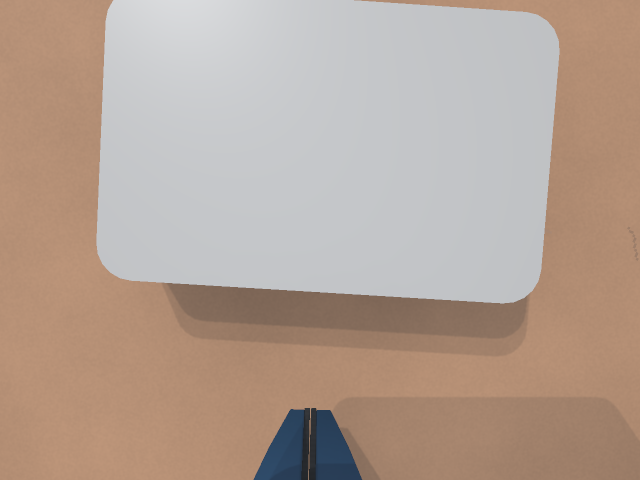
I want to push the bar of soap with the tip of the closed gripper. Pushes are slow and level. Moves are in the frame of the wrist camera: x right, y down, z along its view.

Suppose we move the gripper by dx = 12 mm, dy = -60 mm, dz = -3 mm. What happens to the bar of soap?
It slides, and turns counterclockwise by about 15° (seen from above).
